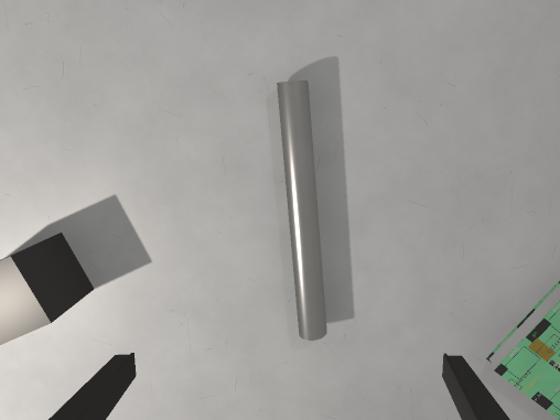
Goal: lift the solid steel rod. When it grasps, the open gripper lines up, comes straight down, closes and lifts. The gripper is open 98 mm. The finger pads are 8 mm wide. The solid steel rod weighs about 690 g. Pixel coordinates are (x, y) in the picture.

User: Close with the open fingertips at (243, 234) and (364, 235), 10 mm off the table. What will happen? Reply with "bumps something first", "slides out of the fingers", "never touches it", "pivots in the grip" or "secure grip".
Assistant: secure grip
